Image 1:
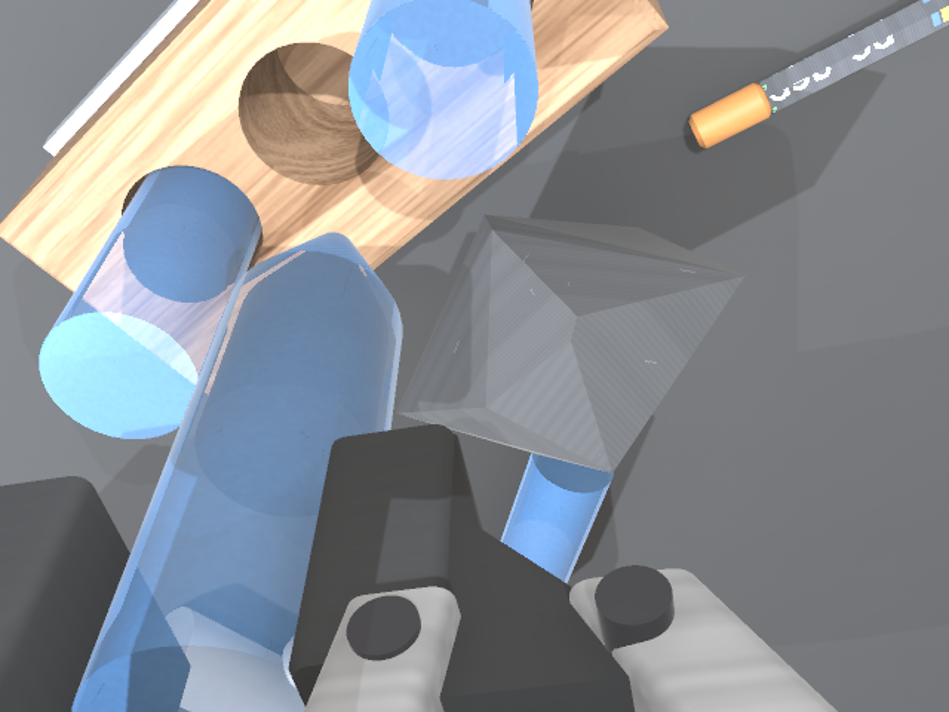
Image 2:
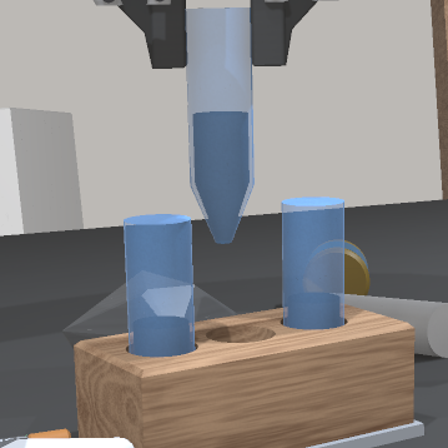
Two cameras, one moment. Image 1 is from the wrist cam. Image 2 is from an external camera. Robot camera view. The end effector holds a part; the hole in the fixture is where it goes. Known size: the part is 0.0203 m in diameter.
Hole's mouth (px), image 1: (314, 116)
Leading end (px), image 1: (334, 249)
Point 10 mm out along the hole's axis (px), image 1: (304, 144)
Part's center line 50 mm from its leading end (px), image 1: (266, 522)
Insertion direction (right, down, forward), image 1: [0.01, -0.58, 0.82]
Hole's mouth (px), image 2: (240, 334)
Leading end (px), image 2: (223, 242)
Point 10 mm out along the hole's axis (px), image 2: (239, 303)
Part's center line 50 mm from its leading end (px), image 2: (219, 82)
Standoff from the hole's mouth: 28 mm
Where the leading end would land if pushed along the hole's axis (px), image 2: (225, 329)
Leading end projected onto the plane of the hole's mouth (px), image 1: (357, 157)
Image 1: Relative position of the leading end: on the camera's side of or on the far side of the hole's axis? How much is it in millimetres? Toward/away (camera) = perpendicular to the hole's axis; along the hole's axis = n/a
Far side, 4 mm
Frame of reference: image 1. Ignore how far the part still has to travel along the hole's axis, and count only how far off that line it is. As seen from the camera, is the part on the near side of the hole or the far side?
far
